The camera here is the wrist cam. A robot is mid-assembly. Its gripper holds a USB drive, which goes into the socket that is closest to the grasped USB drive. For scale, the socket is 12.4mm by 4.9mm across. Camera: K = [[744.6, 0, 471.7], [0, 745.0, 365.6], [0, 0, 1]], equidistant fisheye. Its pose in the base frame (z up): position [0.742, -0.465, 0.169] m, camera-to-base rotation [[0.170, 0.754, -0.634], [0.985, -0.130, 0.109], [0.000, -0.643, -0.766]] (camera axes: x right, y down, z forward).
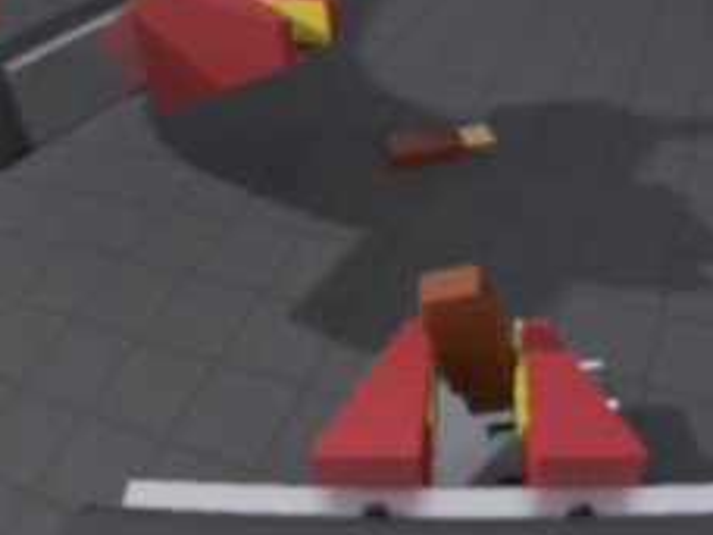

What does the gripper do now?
Tilt the USB drive's top 13° right and 4° away from the camera, pivoting on its tip. Roll it 10° counterclockwise, as seen from its top. Move the USB drive 4.3 mm right and 1.4 mm away from the camera. Then guide it straight in.

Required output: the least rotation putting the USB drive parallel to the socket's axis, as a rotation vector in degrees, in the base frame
[-14, 0, 0]

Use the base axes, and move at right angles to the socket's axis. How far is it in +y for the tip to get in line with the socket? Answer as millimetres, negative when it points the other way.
+4.5

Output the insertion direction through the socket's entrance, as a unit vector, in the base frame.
[0.00, 0.00, -1.00]

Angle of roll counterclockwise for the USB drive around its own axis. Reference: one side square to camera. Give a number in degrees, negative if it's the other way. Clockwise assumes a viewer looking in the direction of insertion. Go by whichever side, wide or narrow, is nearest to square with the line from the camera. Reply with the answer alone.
-16
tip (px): (495, 406)
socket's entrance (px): (512, 428)
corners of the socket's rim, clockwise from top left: (485, 424), (534, 417), (538, 433), (488, 440)
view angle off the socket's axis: 35°
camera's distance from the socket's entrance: 18.1 cm
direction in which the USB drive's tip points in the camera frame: [0.23, 0.59, 0.77]
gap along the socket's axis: 10.7 mm
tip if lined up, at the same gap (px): (513, 402)
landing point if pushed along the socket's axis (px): (493, 432)
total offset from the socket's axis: 4.6 mm
